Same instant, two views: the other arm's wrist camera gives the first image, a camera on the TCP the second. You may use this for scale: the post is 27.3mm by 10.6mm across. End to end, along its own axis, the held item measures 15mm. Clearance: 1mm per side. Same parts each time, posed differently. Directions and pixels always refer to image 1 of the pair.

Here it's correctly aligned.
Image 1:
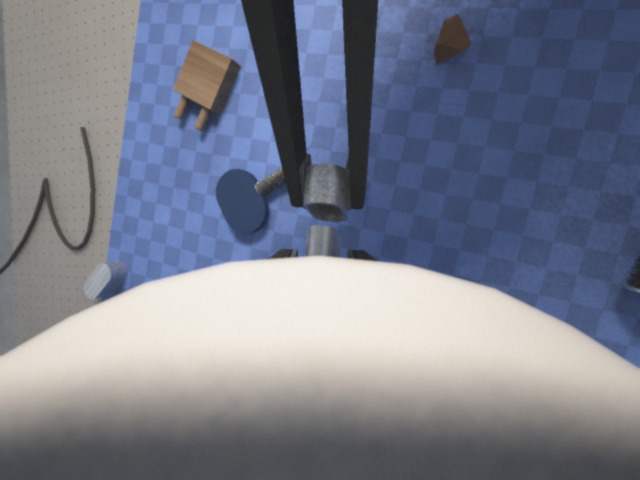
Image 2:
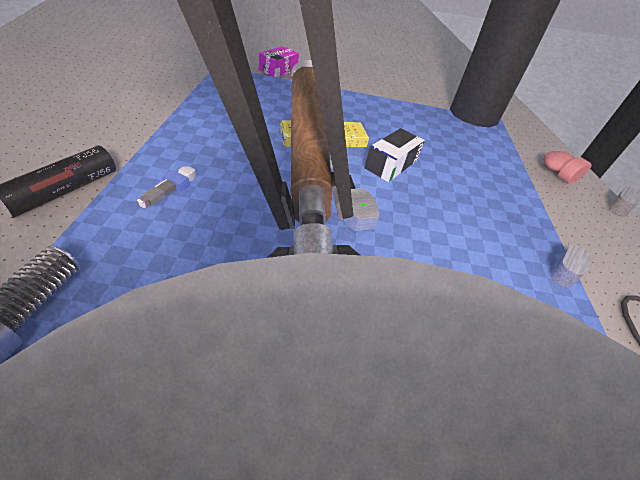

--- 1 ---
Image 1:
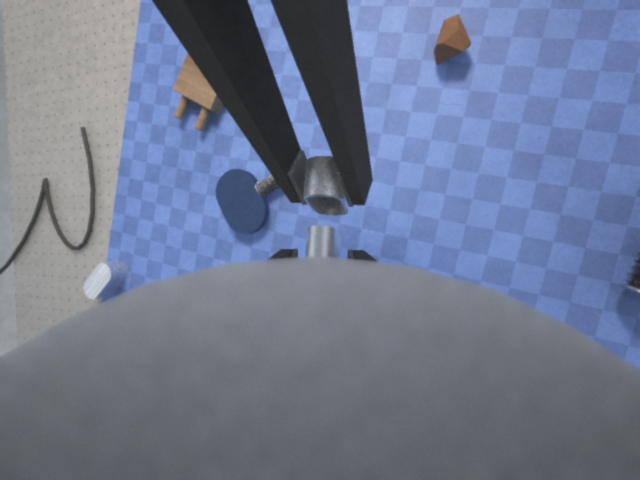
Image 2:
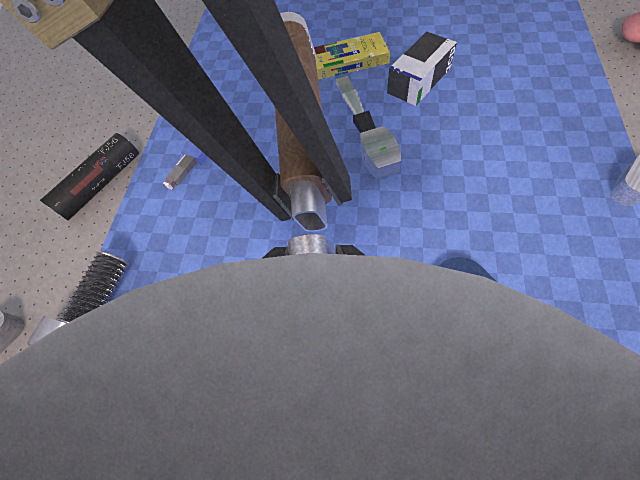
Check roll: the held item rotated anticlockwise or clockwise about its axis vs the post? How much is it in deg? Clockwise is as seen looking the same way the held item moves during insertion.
0°
